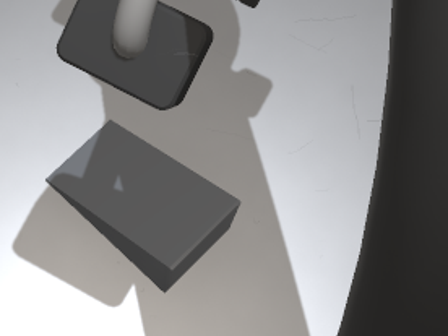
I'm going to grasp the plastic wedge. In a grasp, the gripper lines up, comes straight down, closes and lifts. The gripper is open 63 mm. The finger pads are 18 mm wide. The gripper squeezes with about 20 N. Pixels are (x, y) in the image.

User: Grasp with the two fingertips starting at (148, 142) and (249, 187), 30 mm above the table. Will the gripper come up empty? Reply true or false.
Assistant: true
